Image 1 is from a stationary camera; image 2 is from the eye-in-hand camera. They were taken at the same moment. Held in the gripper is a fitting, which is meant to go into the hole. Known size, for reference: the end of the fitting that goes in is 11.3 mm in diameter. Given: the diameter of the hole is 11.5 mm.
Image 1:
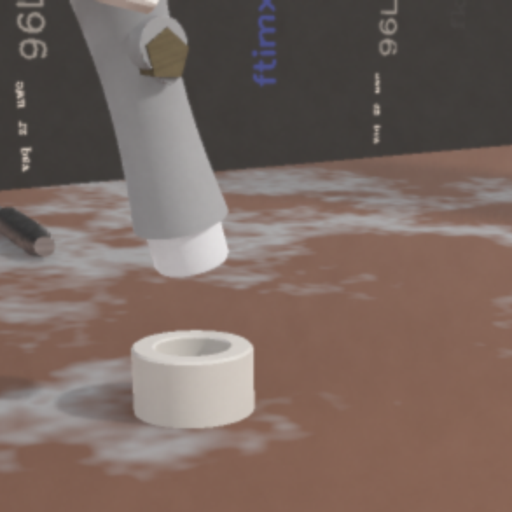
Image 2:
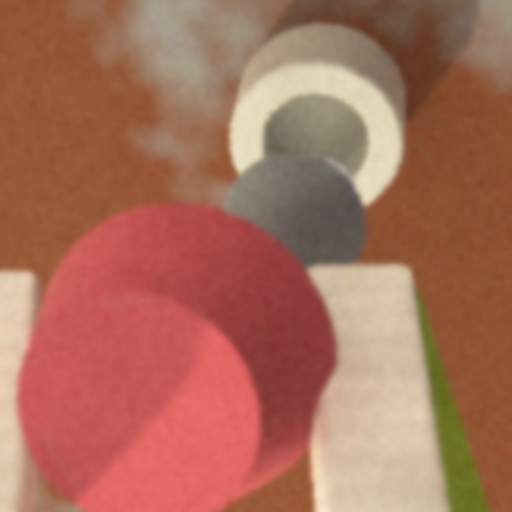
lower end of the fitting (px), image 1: [192, 261]
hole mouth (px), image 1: [192, 345]
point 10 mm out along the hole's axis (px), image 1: [190, 283]
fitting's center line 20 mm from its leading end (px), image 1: [157, 136]
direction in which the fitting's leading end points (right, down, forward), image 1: [0.13, 0.84, 0.52]
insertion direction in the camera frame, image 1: [-0.04, 0.94, 0.33]
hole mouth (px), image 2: [316, 143]
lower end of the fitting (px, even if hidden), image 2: [308, 206]
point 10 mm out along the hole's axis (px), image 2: [310, 187]
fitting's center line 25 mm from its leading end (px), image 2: [250, 276]
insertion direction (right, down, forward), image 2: [0.13, -0.55, 0.82]
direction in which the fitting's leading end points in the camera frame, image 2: [0.28, -0.33, 0.90]
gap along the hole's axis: 13.4 mm
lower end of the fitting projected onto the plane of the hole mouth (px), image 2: [316, 147]
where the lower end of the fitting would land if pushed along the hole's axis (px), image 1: [195, 345]

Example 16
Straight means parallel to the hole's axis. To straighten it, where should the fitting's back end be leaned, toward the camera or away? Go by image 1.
It should be leaned away from the camera.

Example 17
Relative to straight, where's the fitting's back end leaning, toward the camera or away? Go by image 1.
It's leaning toward the camera.

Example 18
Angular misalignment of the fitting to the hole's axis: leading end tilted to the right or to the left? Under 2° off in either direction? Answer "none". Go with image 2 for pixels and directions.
right

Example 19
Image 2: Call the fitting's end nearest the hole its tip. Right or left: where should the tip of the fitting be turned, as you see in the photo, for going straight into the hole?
left
